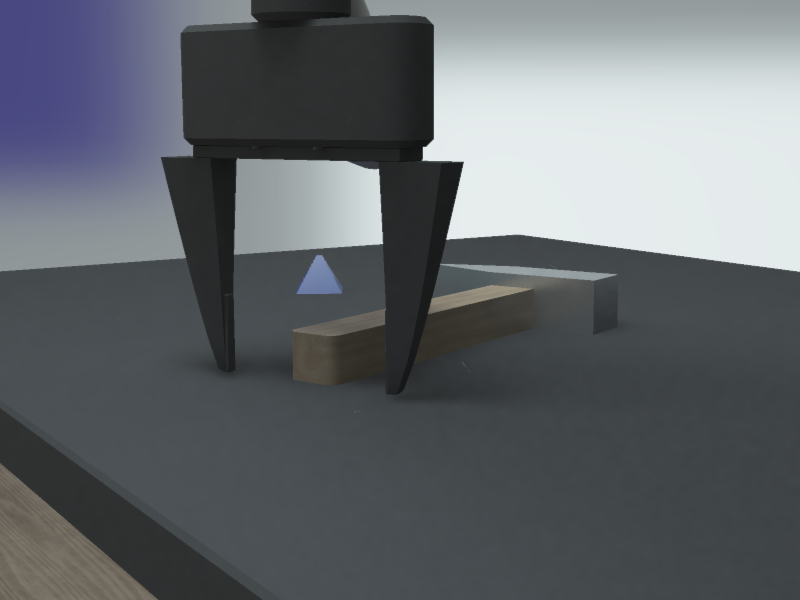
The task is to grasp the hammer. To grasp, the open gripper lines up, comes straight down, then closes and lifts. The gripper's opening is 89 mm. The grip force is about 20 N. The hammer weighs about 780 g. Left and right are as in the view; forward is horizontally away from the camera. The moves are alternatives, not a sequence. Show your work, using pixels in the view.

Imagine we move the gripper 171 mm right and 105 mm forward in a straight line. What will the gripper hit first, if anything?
Path of the gripper's tip: (307, 381) to (637, 338)
Height above the table: 3 mm to 3 mm
After 66 mm, a finger hits the hammer at (348, 317).
Answer: The hammer

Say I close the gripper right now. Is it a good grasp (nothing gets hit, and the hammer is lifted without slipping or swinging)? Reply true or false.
Open fingertips: (232, 371) and (388, 393)
Their height above the table: 3 mm
Way in: clear.
Between the pads: nothing. They close 6 mm to the side of it.
Answer: false
